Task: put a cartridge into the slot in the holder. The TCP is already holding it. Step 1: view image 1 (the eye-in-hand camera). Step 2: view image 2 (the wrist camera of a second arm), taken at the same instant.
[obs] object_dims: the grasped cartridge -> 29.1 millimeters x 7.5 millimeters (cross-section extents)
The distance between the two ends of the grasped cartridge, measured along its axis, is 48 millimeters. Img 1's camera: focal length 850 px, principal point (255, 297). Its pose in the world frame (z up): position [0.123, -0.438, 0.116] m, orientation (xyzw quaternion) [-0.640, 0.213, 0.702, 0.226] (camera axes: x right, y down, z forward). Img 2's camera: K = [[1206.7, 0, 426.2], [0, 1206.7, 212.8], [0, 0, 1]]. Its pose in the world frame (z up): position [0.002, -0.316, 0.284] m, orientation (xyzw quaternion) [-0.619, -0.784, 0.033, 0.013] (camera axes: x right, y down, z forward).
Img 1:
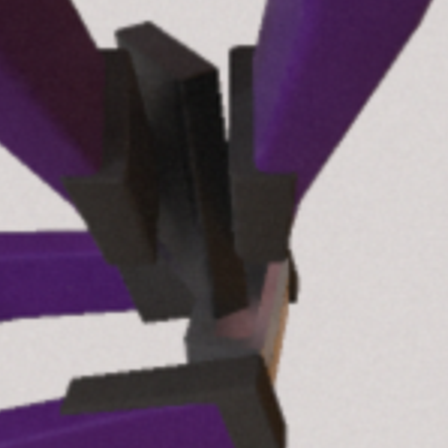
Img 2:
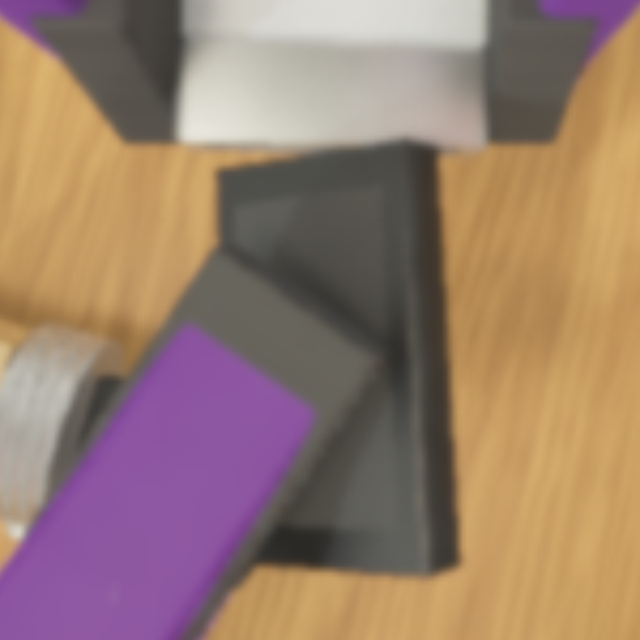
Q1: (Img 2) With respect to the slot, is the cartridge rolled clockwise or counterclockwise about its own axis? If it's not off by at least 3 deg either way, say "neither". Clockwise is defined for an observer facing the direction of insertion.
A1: counterclockwise
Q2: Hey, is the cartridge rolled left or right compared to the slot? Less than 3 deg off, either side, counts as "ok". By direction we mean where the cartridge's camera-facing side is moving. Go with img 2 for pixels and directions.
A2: left
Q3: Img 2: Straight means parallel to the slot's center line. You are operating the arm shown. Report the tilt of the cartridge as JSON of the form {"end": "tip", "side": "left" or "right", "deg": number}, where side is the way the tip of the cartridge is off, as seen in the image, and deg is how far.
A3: {"end": "tip", "side": "left", "deg": 4}
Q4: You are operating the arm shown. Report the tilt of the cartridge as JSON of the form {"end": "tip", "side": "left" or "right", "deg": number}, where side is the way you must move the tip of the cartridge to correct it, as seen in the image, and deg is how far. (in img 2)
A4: {"end": "tip", "side": "right", "deg": 4}
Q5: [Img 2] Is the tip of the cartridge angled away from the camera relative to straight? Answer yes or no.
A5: yes
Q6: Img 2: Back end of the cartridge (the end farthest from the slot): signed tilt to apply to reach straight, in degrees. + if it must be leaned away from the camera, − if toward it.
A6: 4°
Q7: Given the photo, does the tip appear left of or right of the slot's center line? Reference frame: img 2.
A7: left
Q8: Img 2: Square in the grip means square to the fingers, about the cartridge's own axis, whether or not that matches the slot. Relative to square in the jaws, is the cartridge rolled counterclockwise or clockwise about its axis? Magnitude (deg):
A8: counterclockwise, 27 deg
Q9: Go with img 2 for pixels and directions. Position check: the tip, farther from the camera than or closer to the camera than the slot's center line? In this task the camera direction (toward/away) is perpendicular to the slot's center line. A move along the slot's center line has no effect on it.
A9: closer
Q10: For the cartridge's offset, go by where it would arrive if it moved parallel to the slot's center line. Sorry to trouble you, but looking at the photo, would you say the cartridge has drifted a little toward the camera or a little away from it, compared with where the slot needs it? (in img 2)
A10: toward
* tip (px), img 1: (201, 277)
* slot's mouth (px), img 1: (239, 282)
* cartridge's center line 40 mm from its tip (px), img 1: (169, 90)
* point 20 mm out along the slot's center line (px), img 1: (234, 200)
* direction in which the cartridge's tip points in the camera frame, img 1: [0.10, 0.80, 0.60]
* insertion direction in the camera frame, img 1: [0.03, 0.75, 0.66]
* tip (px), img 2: (322, 156)
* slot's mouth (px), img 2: (333, 148)
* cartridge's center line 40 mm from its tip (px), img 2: (338, 498)
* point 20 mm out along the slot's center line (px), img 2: (330, 308)
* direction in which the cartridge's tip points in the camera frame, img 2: [-0.05, -0.99, 0.10]
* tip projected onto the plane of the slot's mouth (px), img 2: (322, 143)
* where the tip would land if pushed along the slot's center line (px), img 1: (201, 283)
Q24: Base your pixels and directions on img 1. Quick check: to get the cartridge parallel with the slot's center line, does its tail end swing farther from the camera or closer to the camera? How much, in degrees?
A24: closer, 5 deg
